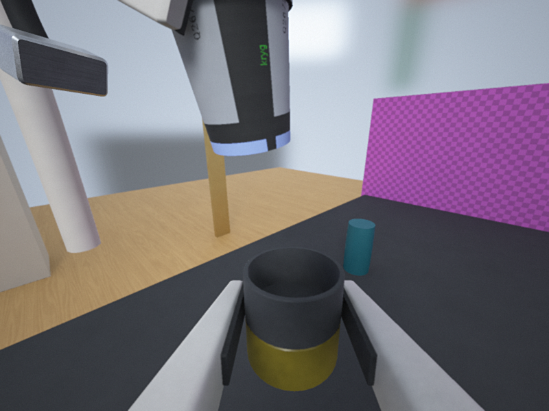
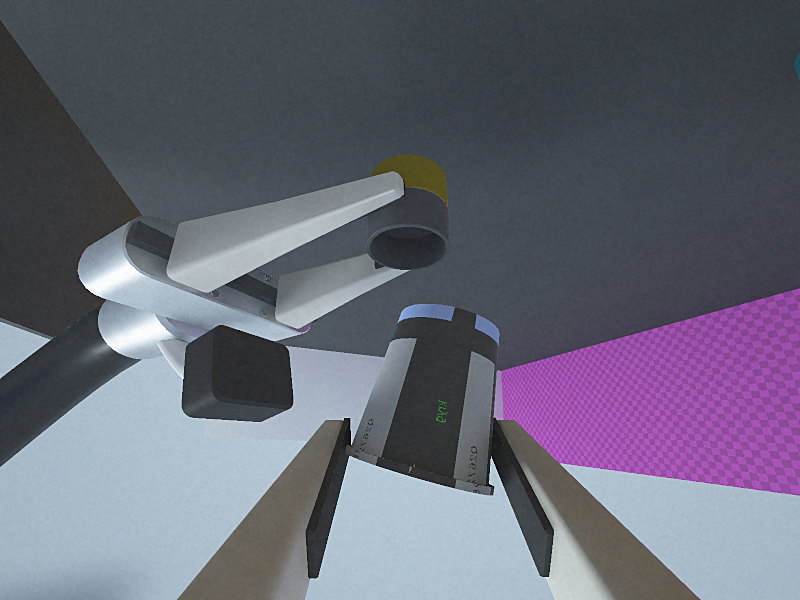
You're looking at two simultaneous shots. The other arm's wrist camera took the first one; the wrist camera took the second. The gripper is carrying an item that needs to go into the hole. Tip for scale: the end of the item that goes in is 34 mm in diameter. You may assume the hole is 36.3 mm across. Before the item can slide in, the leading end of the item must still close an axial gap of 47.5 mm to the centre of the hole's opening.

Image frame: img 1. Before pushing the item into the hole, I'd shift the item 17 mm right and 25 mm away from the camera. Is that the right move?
No. That move goes the wrong way. Tilt the item's rear end 7 deg right and 13 deg away from the camera, pivoting on its leading end. Move the item 17 mm right and 25 mm toward the camera. Then guide it straight in.
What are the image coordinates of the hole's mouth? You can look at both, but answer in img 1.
(293, 268)
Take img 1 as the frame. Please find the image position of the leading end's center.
(252, 144)
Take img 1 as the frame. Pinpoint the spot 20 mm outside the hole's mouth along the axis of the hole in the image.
(294, 221)
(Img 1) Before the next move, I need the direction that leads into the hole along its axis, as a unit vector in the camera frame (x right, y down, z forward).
[0.00, 0.96, 0.29]
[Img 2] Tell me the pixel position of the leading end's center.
(448, 326)
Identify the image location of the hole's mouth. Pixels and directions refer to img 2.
(408, 250)
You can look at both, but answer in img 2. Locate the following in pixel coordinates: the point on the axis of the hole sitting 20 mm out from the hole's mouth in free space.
(408, 288)
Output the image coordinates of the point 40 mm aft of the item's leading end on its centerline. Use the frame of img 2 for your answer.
(421, 448)
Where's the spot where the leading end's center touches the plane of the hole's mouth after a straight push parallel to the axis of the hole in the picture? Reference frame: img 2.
(443, 213)
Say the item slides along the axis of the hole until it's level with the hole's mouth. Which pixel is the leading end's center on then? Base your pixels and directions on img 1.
(255, 242)
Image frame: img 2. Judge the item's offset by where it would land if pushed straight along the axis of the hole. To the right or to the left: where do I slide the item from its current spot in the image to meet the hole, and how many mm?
To the left, 16 mm
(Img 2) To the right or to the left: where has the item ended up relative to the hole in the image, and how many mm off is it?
To the right, 16 mm
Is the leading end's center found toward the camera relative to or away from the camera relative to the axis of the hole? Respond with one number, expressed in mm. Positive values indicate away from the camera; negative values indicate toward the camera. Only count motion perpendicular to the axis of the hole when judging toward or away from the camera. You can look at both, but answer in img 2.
-26
